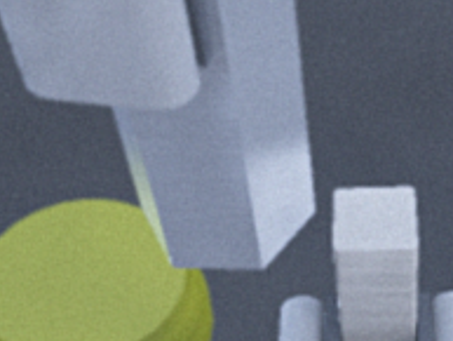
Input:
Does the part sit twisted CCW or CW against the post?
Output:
It sits twisted 4° CW.
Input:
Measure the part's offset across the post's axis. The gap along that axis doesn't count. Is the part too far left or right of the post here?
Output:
left
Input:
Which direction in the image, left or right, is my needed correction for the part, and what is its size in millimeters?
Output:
Right, 17 mm
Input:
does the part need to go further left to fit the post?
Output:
no
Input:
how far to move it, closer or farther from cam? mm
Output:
closer, 3 mm
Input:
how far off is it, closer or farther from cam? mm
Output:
farther, 3 mm
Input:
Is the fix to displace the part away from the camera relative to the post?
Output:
No
